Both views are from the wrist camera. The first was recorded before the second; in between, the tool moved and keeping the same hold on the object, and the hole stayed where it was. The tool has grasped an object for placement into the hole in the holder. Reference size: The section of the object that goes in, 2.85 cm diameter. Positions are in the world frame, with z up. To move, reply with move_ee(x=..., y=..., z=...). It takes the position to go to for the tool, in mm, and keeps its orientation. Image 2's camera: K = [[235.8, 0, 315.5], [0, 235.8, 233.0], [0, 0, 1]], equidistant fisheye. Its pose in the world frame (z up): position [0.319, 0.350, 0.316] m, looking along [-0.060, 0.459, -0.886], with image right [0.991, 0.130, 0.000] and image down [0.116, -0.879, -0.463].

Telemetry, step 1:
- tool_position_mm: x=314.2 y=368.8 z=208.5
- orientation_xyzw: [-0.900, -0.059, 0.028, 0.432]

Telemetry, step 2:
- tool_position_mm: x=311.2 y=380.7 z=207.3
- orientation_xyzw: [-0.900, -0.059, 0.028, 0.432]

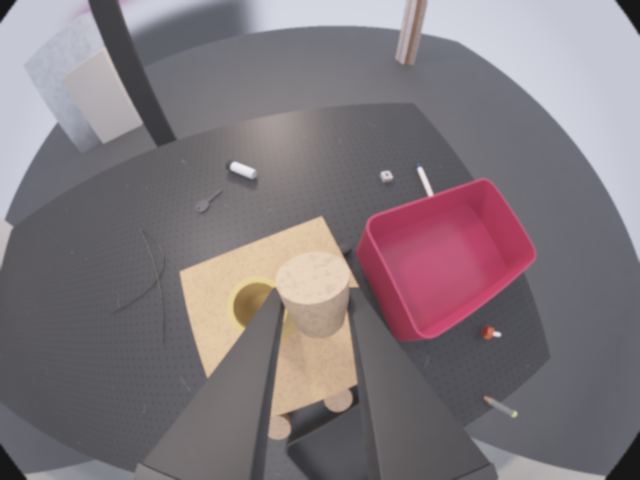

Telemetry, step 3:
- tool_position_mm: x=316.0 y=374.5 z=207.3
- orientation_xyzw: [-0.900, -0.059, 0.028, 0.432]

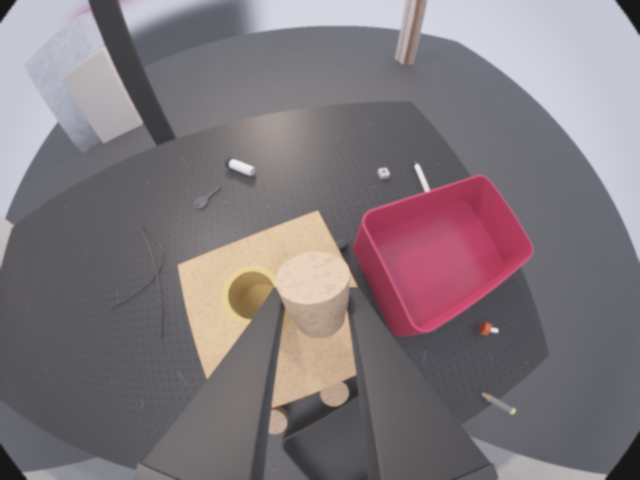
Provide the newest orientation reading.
[-0.900, -0.059, 0.028, 0.432]
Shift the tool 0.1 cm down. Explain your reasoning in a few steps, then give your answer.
Now at x=316.0 y=374.5 z=207.3
Move by x=0.0 y=0.0 z=-1.0
x: 316.0 + 0.0 = 316.0
y: 374.5 + 0.0 = 374.5
z: 207.3 - 1.0 = 206.3
So: move_ee(x=316.0, y=374.5, z=206.3)
